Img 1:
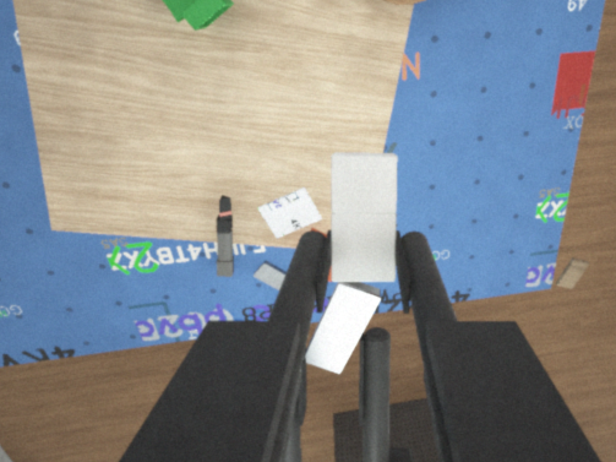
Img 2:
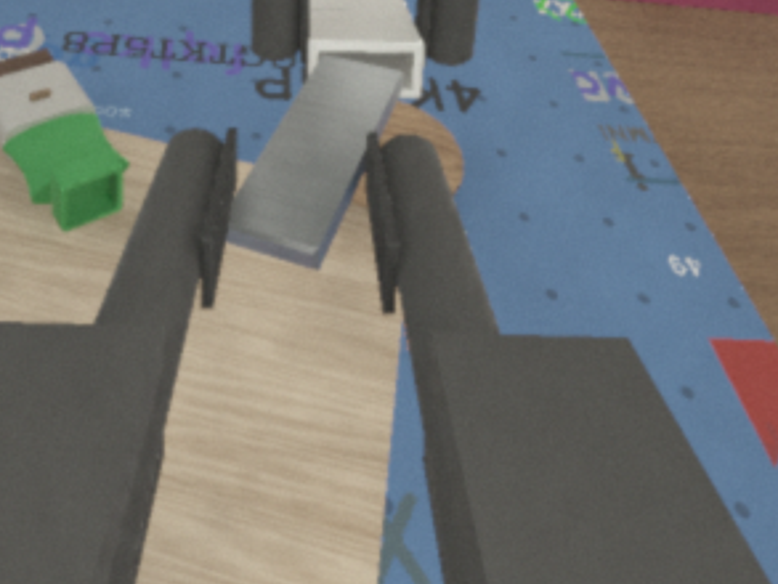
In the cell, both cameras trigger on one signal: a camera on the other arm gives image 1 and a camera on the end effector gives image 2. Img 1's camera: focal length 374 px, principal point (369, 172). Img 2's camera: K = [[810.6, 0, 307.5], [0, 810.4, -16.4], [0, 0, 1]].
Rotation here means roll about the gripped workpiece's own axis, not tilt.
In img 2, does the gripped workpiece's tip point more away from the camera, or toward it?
away
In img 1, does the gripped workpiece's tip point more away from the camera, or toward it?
toward
